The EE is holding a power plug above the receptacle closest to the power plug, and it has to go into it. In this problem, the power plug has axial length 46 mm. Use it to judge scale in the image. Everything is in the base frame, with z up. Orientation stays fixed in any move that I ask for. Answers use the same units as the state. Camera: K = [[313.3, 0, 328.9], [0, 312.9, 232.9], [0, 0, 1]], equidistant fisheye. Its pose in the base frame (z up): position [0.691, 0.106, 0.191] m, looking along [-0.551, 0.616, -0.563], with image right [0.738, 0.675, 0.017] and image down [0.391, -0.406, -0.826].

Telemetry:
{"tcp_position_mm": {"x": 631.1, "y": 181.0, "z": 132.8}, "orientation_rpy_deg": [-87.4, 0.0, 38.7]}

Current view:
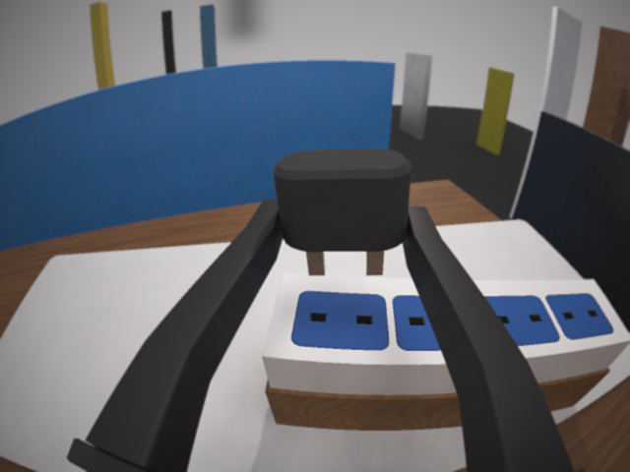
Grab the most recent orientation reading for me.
[-87.4, 0.0, 38.7]
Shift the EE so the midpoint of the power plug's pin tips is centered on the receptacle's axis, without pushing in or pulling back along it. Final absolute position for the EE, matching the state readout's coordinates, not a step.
{"x": 627.0, "y": 185.3, "z": 132.8}
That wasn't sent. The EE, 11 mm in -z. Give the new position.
{"x": 631.1, "y": 181.0, "z": 121.8}
